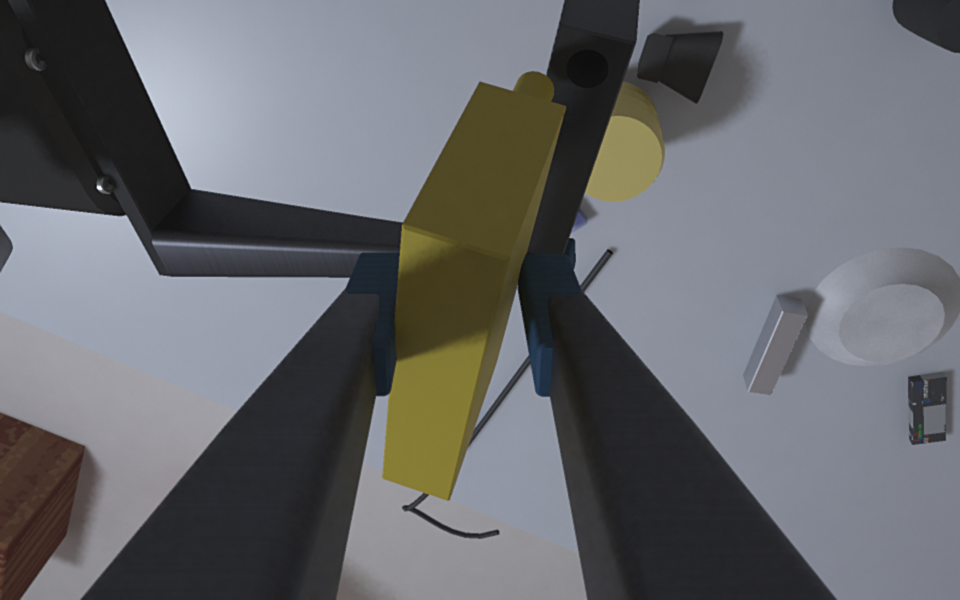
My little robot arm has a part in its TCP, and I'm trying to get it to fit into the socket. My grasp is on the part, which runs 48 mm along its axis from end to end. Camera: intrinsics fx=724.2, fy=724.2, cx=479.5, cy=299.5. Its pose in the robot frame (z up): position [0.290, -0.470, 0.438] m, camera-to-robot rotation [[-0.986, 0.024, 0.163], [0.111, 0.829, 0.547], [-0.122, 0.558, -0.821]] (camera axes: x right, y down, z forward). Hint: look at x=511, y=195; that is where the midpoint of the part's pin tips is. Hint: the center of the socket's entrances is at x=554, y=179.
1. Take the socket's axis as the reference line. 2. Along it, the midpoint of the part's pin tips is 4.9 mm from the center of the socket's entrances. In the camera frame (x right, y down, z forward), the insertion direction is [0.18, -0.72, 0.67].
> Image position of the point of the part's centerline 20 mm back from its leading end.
x=482, y=265
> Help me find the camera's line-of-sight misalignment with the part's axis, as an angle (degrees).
41°
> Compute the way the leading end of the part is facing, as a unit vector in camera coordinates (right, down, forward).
[0.28, -0.71, 0.65]
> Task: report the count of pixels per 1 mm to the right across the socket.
5.2
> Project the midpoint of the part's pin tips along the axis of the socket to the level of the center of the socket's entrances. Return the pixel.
x=515, y=179
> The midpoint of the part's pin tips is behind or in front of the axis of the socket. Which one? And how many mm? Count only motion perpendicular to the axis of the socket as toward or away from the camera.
Behind, 2.1 mm
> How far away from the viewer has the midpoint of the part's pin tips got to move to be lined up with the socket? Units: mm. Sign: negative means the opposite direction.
-2.1
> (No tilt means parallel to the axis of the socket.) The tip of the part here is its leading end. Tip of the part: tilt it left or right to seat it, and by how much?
Left by 5°
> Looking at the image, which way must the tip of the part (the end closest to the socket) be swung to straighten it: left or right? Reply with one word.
left
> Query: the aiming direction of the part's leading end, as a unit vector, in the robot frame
[-0.18, -0.20, -0.96]
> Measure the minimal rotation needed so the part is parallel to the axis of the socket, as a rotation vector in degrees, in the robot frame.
[0, -5, 1]
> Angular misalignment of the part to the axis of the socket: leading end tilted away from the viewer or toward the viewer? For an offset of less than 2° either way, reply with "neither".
neither
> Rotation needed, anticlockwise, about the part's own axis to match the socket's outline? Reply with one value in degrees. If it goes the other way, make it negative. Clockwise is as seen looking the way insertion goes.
-1
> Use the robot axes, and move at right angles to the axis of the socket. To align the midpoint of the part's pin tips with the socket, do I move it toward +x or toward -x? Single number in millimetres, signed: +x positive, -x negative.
-7.8
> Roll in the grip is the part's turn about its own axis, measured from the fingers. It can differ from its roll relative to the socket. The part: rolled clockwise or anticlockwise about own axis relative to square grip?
Clockwise
